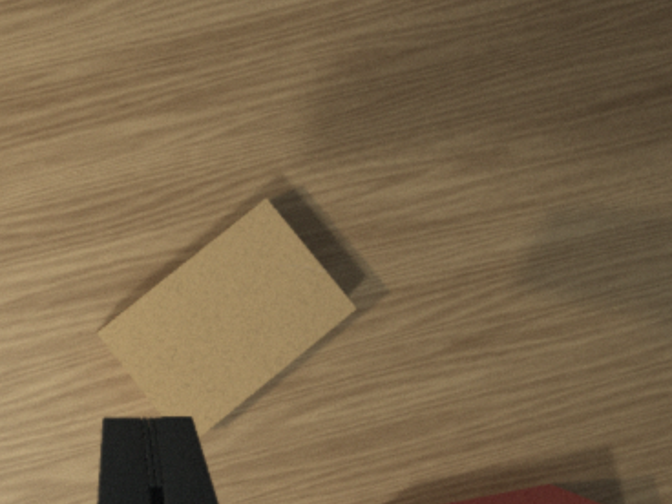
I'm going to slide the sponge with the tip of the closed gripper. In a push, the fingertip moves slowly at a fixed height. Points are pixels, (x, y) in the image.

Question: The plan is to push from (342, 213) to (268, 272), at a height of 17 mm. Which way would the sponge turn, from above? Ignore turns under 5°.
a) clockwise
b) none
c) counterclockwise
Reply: b
